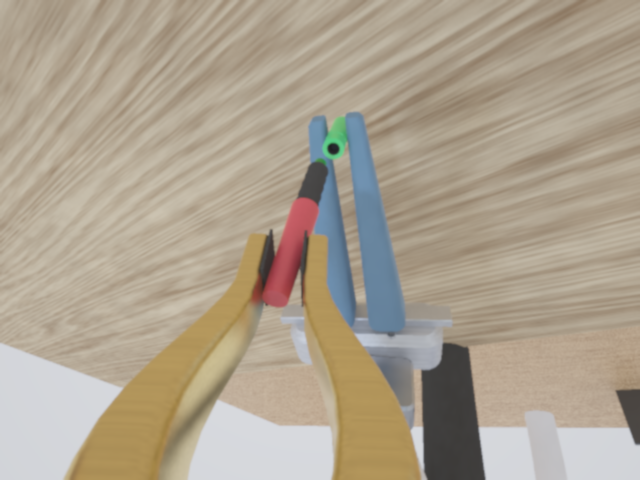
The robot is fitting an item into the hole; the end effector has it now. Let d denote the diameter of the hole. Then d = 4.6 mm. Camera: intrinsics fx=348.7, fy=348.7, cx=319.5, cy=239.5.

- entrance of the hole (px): [333, 148]
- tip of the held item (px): [320, 163]
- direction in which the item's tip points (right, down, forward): [0.17, -0.66, 0.73]
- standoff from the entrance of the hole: 12 mm
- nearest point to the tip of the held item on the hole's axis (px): [329, 160]
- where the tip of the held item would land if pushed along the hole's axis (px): [325, 151]

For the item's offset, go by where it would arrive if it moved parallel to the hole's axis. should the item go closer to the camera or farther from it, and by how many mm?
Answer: closer to the camera, 2 mm

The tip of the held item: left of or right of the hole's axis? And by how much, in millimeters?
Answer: left, 2 mm

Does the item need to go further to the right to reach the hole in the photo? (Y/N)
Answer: Y

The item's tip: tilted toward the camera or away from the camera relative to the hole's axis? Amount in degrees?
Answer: toward, 7°

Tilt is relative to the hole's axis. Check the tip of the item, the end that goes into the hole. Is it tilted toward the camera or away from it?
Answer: Toward the camera
